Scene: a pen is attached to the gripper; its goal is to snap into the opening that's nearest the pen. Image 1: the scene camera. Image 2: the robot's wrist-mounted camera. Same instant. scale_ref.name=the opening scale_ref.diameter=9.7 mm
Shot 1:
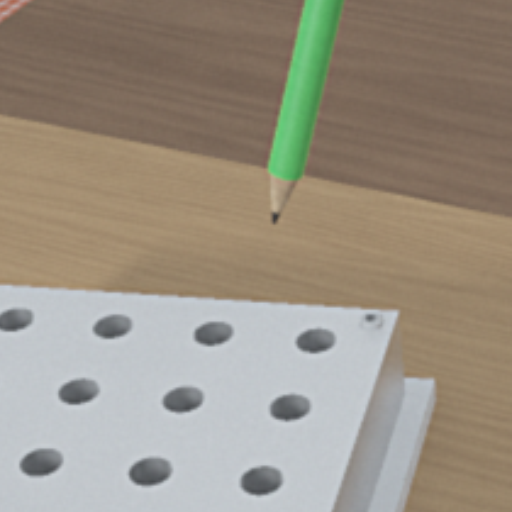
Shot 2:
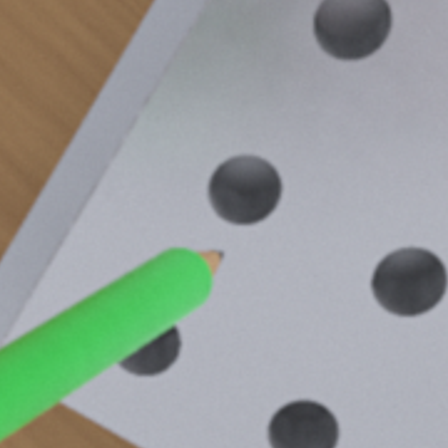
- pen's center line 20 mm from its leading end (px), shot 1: (293, 137)
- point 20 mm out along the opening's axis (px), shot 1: (280, 336)
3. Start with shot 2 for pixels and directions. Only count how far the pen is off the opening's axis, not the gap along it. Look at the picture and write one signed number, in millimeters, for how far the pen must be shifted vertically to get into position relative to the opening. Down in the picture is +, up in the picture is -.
+4 mm
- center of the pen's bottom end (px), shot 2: (221, 253)
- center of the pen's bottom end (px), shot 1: (273, 223)
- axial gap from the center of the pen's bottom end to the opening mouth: 52 mm
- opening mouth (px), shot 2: (244, 190)
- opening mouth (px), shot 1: (290, 407)
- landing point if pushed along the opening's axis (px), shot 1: (298, 416)
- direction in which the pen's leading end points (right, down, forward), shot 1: [-0.25, 0.83, 0.51]
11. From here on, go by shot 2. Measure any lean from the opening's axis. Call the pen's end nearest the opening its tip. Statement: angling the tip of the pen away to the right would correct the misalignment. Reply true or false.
false
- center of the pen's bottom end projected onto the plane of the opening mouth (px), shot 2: (238, 162)
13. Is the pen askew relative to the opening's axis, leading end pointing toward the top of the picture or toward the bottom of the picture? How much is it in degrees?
2° up
